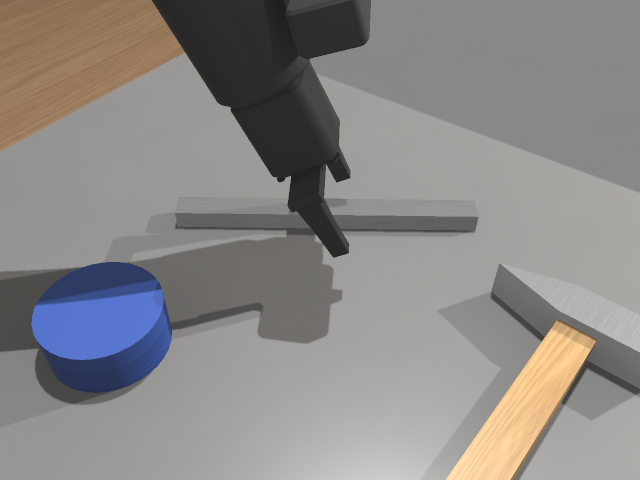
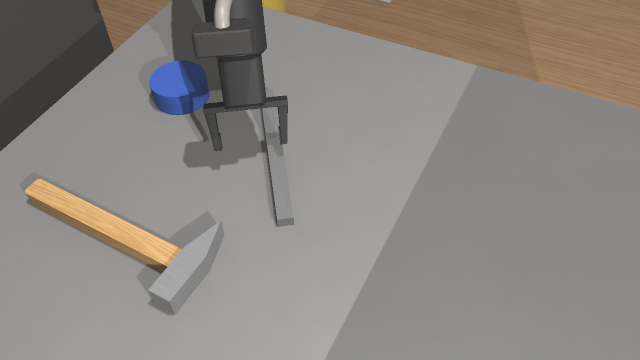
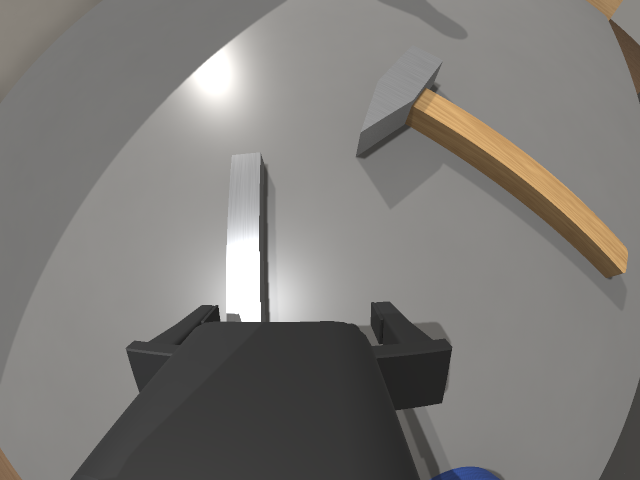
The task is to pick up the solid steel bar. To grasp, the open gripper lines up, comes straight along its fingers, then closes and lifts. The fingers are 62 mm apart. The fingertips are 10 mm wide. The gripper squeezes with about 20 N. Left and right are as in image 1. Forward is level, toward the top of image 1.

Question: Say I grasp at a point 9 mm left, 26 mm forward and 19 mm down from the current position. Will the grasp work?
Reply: Yes.
